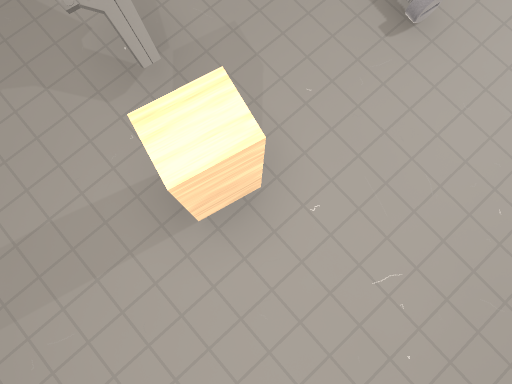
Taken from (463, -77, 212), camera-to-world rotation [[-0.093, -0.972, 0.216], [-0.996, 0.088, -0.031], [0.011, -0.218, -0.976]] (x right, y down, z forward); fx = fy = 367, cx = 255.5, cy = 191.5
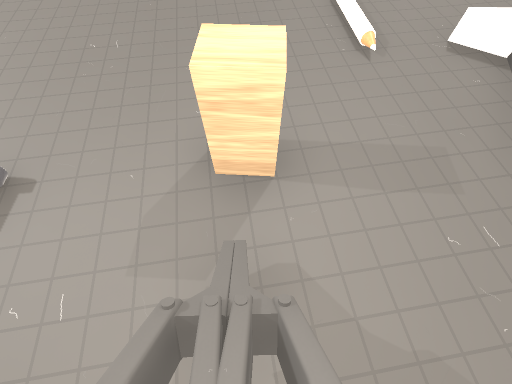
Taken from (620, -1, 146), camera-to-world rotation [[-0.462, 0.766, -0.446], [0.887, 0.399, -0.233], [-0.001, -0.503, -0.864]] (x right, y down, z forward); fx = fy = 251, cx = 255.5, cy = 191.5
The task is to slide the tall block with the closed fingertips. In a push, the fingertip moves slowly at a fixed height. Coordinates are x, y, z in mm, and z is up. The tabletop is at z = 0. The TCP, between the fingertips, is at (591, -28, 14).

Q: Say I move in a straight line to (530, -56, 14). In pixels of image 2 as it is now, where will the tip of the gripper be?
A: (244, 154)

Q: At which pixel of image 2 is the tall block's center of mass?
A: (244, 113)

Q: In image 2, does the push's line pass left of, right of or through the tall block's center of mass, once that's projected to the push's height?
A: Through it

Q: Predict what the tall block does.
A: It slides along with almost no turn.

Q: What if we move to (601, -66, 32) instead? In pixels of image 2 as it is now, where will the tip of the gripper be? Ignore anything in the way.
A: (155, 226)
